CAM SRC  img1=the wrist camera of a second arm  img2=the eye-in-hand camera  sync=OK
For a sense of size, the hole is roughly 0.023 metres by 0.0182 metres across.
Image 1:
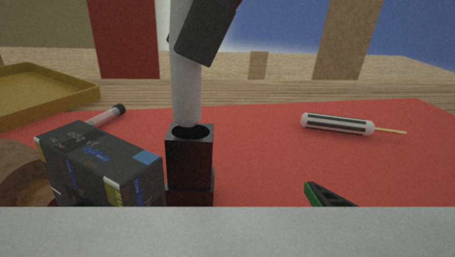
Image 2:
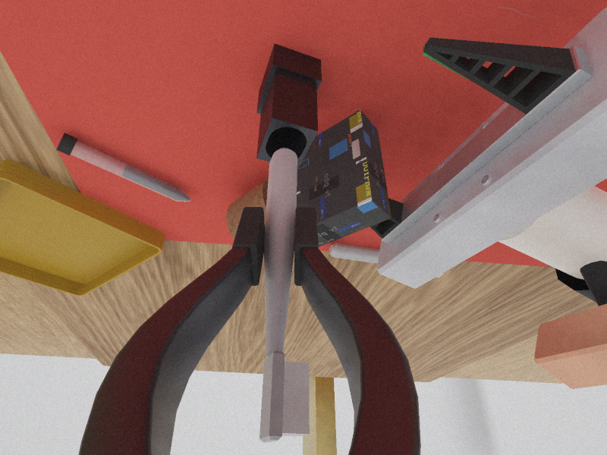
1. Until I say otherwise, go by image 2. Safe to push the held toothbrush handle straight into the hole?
Yes. It's lined up and straight, so push it straight in.

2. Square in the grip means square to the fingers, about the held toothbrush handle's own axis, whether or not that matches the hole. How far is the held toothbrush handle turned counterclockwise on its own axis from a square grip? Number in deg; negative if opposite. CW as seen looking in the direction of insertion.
-20.3

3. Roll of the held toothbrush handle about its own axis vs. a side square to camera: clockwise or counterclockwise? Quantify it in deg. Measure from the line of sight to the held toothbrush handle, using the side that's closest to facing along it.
16.1° clockwise
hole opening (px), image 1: [190, 131]
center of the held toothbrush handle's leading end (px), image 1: [187, 124]
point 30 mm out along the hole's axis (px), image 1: [190, 83]
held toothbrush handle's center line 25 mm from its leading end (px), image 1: [186, 83]
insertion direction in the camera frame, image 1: [-0.06, 0.87, 0.49]
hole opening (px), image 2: [285, 145]
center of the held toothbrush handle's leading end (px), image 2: [283, 155]
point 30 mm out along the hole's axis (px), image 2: [284, 194]
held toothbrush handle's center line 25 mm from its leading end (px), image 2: [281, 196]
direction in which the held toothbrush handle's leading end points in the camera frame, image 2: [0.01, -0.84, 0.55]
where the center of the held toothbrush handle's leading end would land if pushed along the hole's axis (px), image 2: [283, 148]
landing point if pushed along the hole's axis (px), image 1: [187, 130]

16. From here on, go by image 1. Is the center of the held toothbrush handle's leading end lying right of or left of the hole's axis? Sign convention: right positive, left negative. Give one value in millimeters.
-2

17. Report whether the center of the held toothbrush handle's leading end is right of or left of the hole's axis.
left
